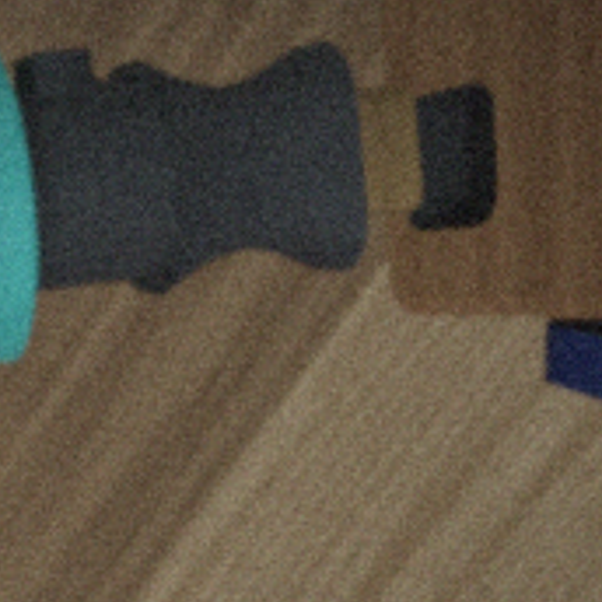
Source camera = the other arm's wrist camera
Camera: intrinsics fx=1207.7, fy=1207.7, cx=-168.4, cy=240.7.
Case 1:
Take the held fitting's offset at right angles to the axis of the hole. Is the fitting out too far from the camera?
No

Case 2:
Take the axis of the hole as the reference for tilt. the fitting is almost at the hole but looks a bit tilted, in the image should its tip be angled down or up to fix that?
its tip should be angled down.

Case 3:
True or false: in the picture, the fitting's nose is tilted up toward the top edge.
True

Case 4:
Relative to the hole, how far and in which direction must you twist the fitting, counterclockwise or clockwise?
Twist it 4° counterclockwise.

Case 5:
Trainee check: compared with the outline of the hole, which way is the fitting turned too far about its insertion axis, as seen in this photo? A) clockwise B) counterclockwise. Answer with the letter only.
A

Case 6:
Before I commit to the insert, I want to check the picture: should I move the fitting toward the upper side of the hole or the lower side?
Move it toward the lower side in the picture.

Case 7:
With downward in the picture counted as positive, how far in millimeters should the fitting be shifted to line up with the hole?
+0.6 mm
